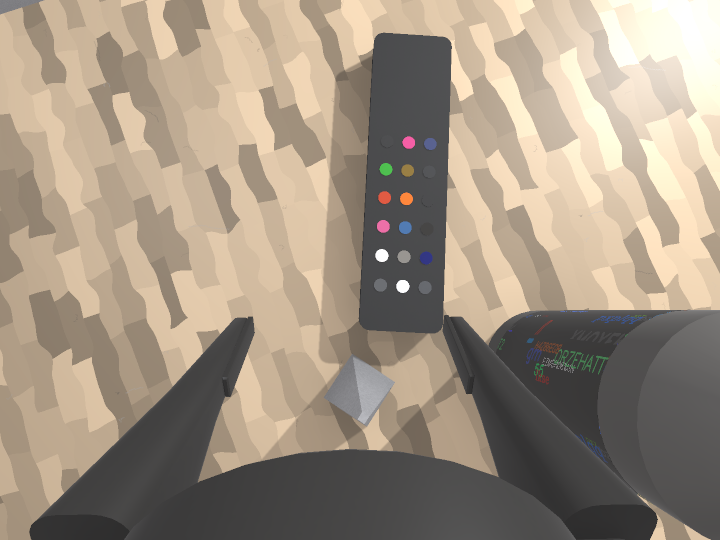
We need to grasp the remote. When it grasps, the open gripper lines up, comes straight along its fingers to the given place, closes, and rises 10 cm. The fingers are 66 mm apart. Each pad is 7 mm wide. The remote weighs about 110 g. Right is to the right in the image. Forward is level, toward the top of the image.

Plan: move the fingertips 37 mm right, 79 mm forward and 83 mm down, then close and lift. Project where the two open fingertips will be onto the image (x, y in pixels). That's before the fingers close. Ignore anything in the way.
(356, 180) and (471, 180)

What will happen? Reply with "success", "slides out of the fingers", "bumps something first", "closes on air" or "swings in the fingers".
success
